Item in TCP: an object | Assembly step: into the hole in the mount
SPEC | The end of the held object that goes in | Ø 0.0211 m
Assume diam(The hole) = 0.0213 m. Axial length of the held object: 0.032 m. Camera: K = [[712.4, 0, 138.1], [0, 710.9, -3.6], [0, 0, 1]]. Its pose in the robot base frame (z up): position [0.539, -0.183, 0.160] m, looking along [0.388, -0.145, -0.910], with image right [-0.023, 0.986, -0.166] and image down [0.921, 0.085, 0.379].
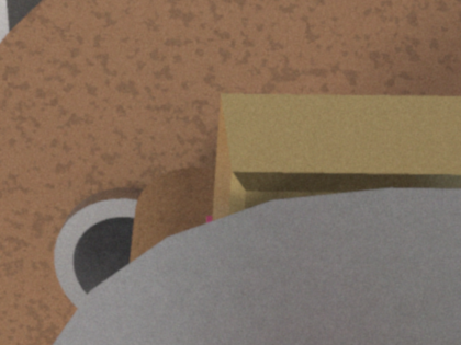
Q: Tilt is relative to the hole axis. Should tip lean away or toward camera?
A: away

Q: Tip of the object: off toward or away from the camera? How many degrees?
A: Toward, 9.4°

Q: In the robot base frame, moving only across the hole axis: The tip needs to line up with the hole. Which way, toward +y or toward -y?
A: -y

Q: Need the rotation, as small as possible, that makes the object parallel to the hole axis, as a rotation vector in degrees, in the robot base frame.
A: [9, -11, 1]

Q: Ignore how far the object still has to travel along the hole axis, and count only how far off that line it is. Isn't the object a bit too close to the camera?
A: Yes

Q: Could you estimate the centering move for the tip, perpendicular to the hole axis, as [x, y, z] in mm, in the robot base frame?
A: [17.4, -11.2, 1.7]

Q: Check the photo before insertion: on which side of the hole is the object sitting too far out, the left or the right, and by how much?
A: The right, 8.6 mm

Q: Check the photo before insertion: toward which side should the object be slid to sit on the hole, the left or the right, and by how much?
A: The left, 8.6 mm

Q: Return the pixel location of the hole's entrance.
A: (130, 268)

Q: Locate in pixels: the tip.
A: (195, 213)

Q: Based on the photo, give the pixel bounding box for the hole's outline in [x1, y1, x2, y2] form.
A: [73, 216, 188, 317]

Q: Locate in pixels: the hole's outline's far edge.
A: (119, 315)

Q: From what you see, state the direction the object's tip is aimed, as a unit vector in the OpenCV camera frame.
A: [0.02, -0.46, 0.89]

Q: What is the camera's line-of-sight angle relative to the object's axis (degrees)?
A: 44.7

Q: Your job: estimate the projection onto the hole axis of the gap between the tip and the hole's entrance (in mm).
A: 6.7

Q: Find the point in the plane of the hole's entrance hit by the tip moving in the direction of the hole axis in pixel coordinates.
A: (198, 191)
